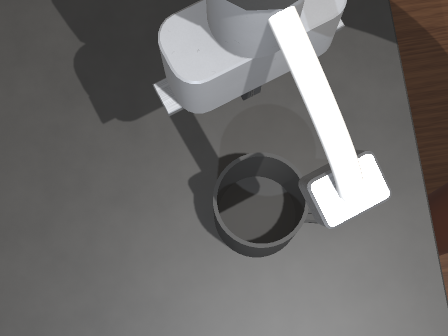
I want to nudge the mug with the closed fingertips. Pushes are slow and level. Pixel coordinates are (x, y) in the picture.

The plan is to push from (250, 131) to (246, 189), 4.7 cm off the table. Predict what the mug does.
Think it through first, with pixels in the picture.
In the picture, it goes mostly down.
The center of mass is at (264, 209).
The push's line passes left of the center of mass.
Pushing down, left of the center of mass, turns it counterclockwise.
Answer: It slides, and turns counterclockwise by about 25° (seen from above).
